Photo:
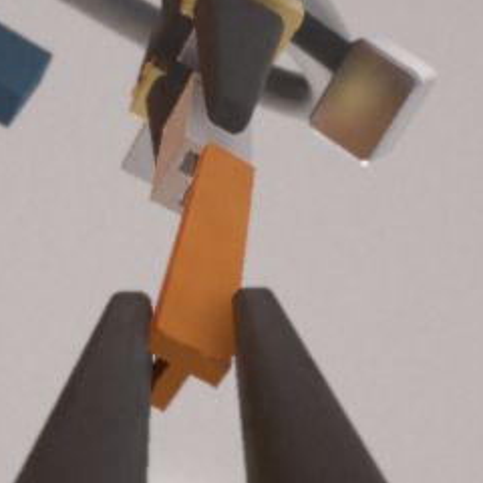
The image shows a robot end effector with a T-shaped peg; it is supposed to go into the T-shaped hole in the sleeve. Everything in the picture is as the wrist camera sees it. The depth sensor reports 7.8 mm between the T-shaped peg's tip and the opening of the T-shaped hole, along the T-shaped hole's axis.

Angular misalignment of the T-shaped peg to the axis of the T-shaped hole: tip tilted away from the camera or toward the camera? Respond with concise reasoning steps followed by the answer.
If it were straight, the T-shaped peg would be seen about 23° from end-on
It's seen about 19° from end-on
Its tail end leans 23 - 19 = 4° toward the camera, so its tip points away from the camera
Final answer: Away
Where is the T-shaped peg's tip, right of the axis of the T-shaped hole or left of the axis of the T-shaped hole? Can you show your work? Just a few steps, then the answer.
Tip at (218, 175), T-shaped hole at (200, 187)
Gap along the axis ≈ 7.8 mm
Pushed straight in, it lands at (219, 161)
Its miss has a component of 17.0 px right
Scale that way ≈ 4.42 px/mm
Offset = 17.0 / 4.42 = 3.8 mm
Final answer: Right
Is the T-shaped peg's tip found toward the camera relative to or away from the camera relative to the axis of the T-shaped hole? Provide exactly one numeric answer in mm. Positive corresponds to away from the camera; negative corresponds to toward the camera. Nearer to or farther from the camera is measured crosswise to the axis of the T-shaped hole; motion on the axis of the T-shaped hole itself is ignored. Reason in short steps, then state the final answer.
Tip at (218, 175), T-shaped hole at (200, 187)
Gap along the axis ≈ 7.8 mm
Pushed straight in, it lands at (219, 161)
Its miss has a component of 26.9 px toward the camera
Scale that way ≈ 4.16 px/mm
Offset = 26.9 / 4.16 = 6.5 mm
Final answer: -6.5
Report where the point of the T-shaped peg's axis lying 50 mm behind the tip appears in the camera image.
(196, 274)
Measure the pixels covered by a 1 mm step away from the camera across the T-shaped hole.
4.1
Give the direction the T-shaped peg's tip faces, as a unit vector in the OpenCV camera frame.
[0.14, -0.52, 0.84]
